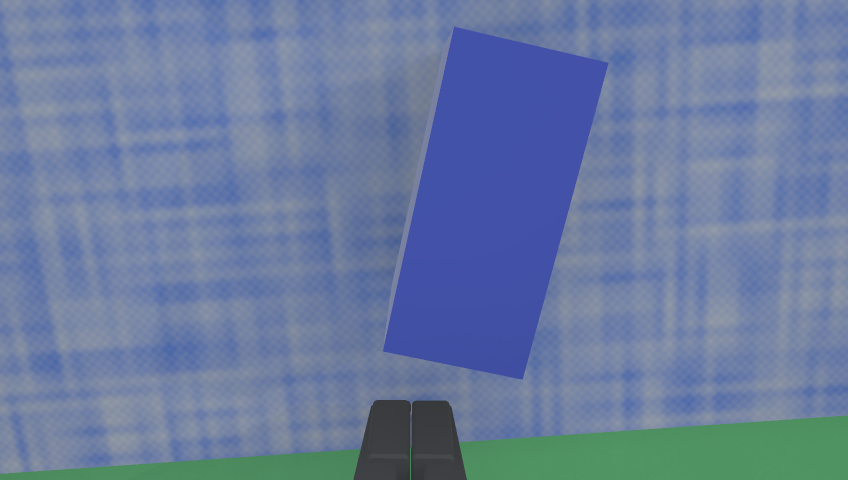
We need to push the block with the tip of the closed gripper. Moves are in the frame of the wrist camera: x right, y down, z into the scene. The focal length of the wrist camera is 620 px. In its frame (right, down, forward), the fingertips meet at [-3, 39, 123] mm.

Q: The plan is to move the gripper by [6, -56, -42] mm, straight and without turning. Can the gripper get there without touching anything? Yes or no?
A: No
